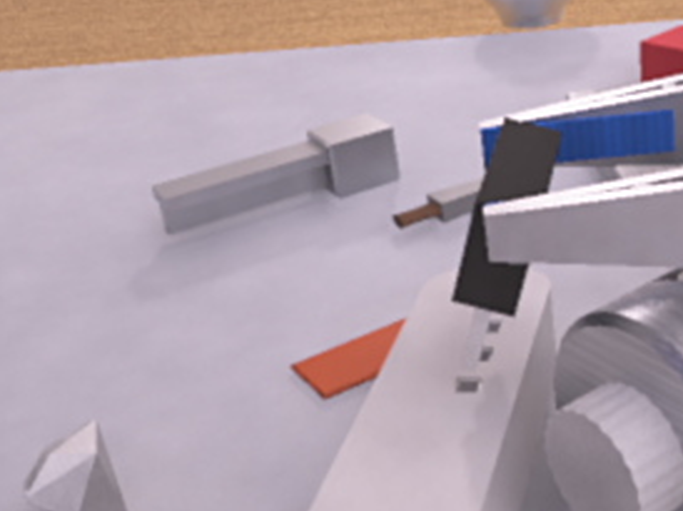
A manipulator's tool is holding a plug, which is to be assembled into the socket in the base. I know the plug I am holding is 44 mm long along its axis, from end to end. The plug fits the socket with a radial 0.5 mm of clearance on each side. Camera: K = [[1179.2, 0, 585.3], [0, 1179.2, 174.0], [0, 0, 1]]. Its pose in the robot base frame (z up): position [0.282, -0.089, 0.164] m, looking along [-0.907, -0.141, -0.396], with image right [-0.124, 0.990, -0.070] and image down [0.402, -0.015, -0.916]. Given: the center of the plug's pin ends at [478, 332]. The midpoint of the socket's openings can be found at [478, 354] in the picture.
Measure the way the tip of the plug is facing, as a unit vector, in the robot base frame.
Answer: [-0.07, -0.32, -0.94]

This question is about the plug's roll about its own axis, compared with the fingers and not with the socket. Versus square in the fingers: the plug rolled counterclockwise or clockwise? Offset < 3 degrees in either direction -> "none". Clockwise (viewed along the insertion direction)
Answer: clockwise

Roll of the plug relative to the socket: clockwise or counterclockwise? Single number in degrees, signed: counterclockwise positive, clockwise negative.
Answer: 3

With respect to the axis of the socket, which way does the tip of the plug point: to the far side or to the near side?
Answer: far side

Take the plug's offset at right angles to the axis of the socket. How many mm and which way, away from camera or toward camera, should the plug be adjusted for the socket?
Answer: 3.3 mm away from the camera.

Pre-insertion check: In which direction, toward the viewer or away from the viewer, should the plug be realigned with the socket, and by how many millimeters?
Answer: Away from the viewer, 3.3 mm

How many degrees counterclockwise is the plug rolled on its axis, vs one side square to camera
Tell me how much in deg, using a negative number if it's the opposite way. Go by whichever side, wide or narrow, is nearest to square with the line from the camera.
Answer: -1

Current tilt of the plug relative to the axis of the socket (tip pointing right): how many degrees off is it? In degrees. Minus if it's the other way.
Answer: -17

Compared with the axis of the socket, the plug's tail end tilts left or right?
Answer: right

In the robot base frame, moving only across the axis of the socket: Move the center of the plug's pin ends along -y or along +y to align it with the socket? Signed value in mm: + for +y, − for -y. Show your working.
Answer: Move right ≈ -0.5 mm, along [-0.27, 0.96, 0.00]
Move to the far side ≈ 3.3 mm, along [-0.96, -0.27, 0.00]
y: -0.5 × 0.96 + 3.3 × -0.27 = -1.4 mm
Final answer: -1.4

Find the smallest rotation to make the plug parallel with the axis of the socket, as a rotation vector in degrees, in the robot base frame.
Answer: [19, -4, 0]
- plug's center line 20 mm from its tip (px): [497, 258]
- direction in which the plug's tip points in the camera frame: [-0.25, 0.84, 0.48]
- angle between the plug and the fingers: 72 degrees
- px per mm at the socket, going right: 4.5
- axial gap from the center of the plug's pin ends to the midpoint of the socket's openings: 7.5 mm
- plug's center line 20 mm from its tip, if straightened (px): [468, 251]
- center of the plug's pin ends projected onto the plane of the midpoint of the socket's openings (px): [481, 361]
